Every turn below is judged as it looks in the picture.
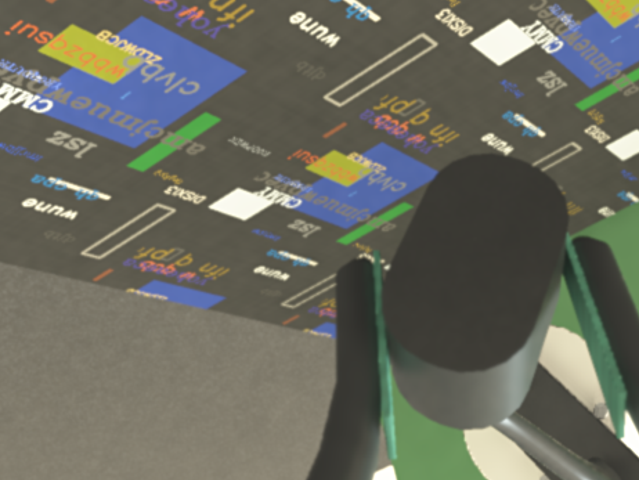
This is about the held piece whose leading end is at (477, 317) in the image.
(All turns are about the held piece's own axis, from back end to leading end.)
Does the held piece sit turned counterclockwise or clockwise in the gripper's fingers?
clockwise
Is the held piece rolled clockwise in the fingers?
yes
